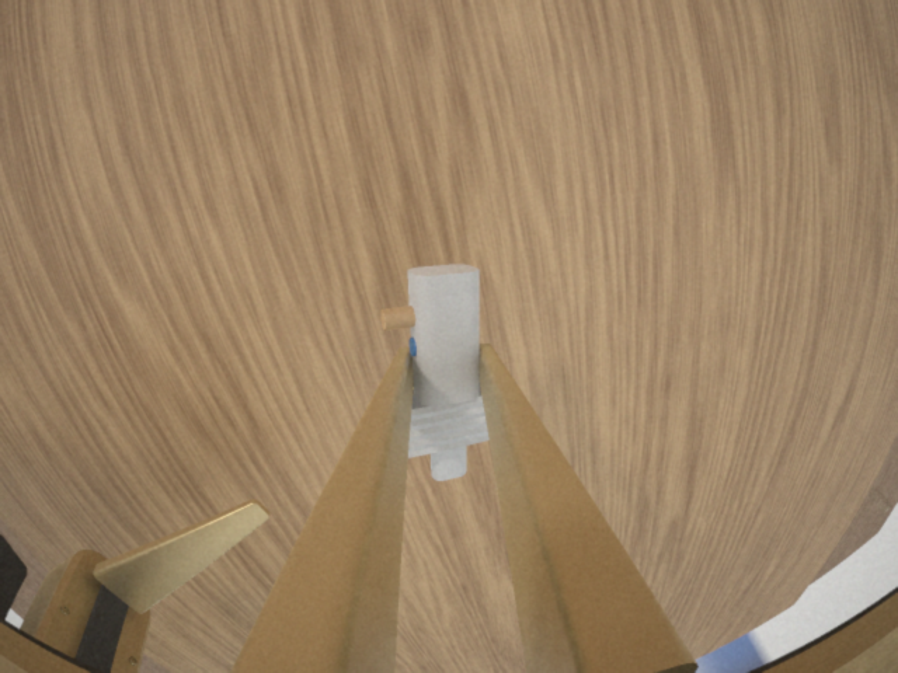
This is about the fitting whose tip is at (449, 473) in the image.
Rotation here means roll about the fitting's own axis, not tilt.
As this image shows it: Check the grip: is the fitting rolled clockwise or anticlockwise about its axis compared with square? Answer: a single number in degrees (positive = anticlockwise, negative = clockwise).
+18.9
